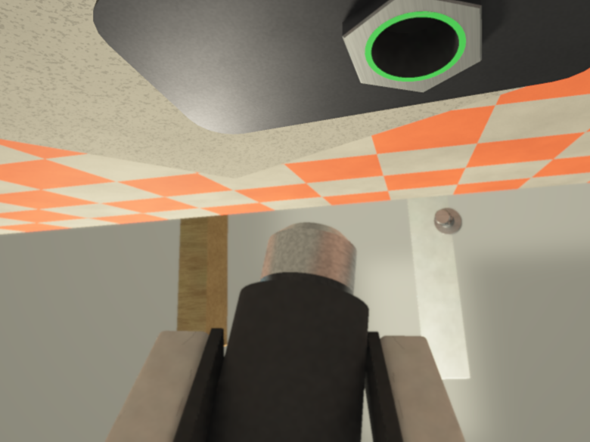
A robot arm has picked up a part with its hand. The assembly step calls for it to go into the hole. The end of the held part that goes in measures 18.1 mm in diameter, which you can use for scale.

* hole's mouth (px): (414, 50)
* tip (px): (314, 237)
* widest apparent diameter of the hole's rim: 89 px
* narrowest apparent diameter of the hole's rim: 59 px
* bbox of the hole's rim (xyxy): [371, 16, 459, 77]
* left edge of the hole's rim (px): (371, 52)
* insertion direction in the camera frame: [0.01, -0.89, 0.45]
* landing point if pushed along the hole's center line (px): (318, 90)
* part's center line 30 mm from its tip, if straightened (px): (309, 402)

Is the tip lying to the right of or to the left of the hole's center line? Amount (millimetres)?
left, 22.1 mm

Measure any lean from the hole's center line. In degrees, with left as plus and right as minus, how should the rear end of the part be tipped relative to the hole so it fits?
-5°

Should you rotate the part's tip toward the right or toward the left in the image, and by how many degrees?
Toward the left, 5°

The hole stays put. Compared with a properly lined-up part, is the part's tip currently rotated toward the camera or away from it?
The tip is rotated 9° away from the camera.

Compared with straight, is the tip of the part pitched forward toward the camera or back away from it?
The tip is pitched back away from the camera.

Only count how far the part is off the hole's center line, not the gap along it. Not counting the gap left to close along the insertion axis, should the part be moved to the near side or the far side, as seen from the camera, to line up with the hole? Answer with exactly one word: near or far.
near
